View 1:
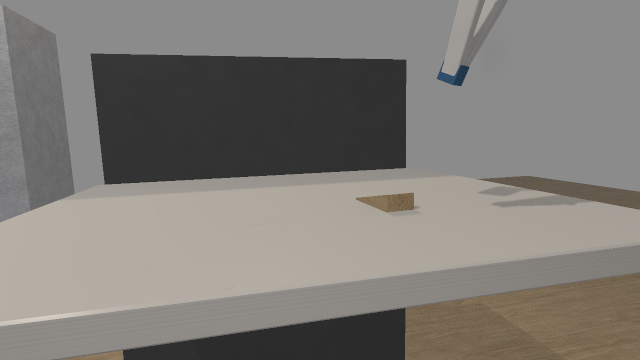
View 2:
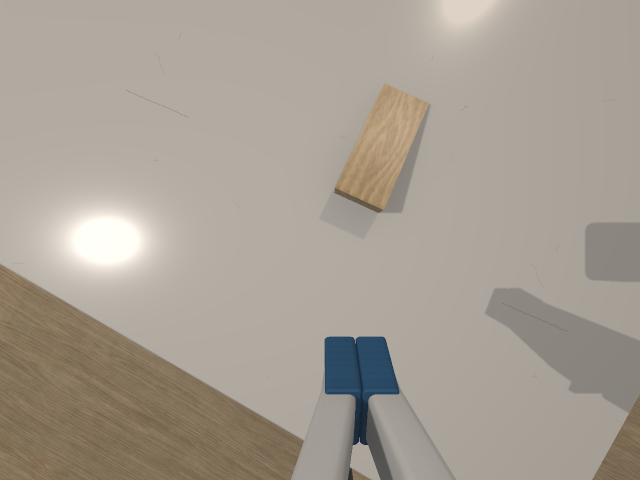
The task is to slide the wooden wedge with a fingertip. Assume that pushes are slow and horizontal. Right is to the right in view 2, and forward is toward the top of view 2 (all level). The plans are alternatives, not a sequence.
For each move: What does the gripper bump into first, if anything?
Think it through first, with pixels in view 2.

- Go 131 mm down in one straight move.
Path of the gripper's tip: (354, 361) to (337, 297)
Height above the table: 157 mm to 25 mm
Nothing is in the way.
Answer: Nothing

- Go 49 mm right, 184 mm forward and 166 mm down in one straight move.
Path of the gripper's tip: (354, 361) to (392, 76)
Height above the table: 157 mm to -9 mm
After 221 mm, a finger hits the wooden wedge at (379, 105).
Answer: The wooden wedge

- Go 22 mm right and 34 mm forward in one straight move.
Path of the gripper's tip: (354, 361) to (418, 259)
Height above the table: 157 mm to 157 mm
Nothing is in the way.
Answer: Nothing

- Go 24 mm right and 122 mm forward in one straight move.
Path of the gripper's tip: (354, 361) to (423, 0)
Height above the table: 157 mm to 157 mm
Nothing is in the way.
Answer: Nothing
